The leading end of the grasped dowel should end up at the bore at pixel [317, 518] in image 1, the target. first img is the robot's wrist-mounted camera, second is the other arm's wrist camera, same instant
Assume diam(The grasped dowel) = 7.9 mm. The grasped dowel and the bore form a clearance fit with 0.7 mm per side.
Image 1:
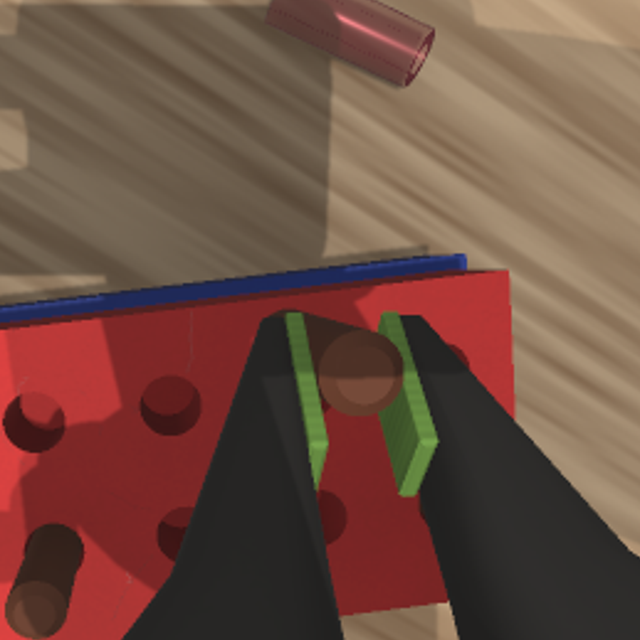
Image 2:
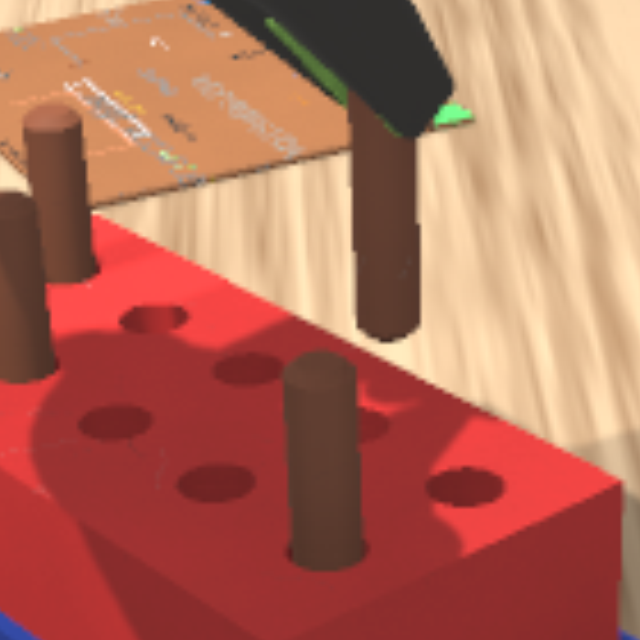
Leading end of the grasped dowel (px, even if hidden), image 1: (286, 336)
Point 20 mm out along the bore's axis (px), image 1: (349, 565)
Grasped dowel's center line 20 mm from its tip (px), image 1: (316, 351)
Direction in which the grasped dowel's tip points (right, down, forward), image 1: [-0.05, -0.18, 0.98]
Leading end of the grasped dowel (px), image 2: (388, 332)
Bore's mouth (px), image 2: (216, 482)
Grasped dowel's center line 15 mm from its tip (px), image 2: (385, 216)
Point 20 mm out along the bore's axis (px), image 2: (204, 325)
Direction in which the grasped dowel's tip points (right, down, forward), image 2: [0.05, 0.83, 0.55]
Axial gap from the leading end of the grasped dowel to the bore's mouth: 7.9 mm
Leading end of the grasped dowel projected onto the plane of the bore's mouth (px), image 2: (390, 391)
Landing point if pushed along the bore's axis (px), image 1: (277, 332)
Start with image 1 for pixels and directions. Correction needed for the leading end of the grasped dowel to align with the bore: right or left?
Right
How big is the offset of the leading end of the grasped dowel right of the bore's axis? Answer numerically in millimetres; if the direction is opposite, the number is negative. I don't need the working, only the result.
-6.9
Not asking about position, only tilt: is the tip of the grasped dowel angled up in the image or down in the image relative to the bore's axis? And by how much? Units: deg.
0.0°
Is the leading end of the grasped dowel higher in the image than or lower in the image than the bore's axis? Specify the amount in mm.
28.7 mm higher
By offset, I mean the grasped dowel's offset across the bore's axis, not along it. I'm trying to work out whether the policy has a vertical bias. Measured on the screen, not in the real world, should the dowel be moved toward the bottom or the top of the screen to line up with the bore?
Bottom
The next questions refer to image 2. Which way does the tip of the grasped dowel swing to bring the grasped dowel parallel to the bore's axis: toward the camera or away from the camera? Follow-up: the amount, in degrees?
0.0°
